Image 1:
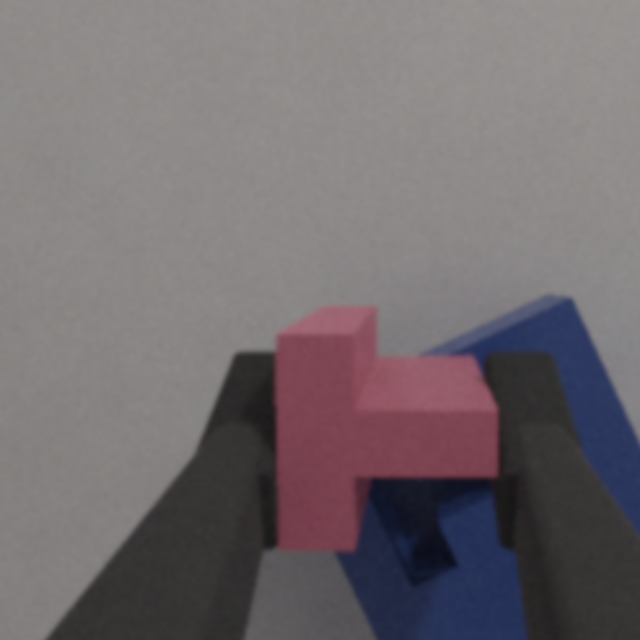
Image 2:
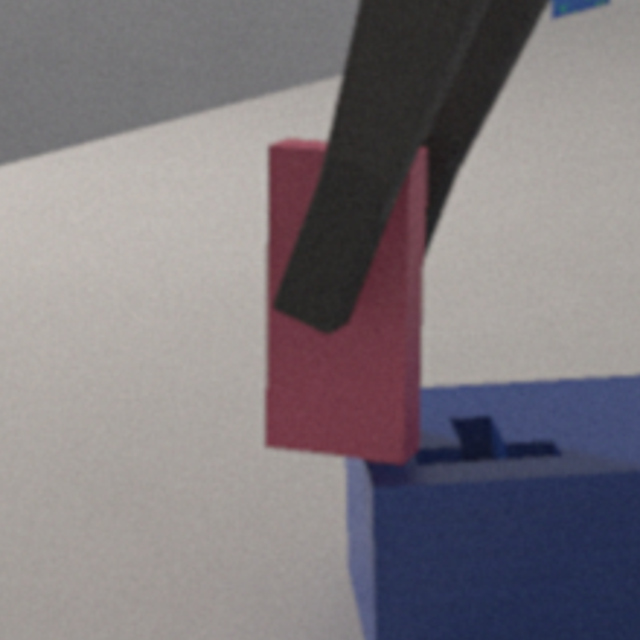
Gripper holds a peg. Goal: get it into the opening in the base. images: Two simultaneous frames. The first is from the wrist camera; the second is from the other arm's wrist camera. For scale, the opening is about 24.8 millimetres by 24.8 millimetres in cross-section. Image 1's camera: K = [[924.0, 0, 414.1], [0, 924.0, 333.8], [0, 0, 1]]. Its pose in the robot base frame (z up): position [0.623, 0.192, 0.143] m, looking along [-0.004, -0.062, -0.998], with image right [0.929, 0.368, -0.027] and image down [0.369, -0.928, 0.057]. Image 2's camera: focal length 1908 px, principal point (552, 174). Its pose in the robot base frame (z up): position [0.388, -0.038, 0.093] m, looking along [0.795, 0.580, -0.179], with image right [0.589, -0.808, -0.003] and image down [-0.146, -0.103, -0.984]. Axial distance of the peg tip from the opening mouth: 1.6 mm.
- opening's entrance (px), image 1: (447, 492)
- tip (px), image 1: (399, 378)
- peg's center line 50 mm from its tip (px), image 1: (387, 441)
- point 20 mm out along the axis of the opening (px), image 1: (448, 523)
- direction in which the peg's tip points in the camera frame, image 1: [0.01, -0.09, 1.00]
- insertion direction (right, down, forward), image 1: [0.03, -0.06, 1.00]
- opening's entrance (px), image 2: (480, 438)
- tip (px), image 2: (358, 434)
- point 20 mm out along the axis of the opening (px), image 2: (479, 326)
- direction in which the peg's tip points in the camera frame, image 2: [-0.04, 0.98, 0.17]
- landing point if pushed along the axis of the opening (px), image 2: (359, 443)
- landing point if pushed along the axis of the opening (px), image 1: (399, 377)
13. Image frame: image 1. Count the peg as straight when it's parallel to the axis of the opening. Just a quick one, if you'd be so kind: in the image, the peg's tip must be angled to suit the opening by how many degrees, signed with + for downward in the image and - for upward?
+2°
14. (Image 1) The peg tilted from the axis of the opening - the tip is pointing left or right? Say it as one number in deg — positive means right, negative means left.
-1
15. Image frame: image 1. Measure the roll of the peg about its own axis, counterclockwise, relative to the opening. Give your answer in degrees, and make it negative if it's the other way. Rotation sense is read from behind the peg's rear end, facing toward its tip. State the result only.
-25
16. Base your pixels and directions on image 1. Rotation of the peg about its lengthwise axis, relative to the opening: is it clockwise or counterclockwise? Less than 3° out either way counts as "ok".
clockwise
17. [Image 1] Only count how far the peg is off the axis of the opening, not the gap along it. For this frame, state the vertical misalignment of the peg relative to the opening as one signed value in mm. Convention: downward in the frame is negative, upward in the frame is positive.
+19.4 mm
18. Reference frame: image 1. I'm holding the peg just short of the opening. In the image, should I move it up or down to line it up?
down
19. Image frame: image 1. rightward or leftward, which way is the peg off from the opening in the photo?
leftward
